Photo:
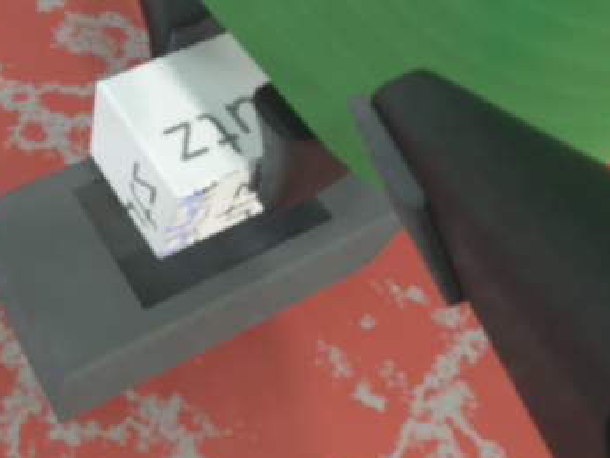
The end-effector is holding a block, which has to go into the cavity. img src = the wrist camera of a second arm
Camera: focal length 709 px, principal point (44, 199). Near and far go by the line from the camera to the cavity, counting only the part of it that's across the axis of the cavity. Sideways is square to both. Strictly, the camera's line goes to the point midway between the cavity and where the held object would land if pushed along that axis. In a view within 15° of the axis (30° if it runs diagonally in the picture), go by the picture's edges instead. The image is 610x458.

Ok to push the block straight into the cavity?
Yes. It's lined up and straight, so guide it straight in.
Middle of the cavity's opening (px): (201, 204)
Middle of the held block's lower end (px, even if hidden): (215, 164)
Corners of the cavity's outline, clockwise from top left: (71, 190), (249, 113), (334, 218), (144, 310)
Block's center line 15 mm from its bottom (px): (228, 129)
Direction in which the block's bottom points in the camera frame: [0.00, 0.51, 0.86]
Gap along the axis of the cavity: 22 mm
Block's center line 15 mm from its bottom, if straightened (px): (227, 129)
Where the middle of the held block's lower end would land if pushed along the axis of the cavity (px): (199, 206)
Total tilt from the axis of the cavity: 0 deg
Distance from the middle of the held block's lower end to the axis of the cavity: 1 mm
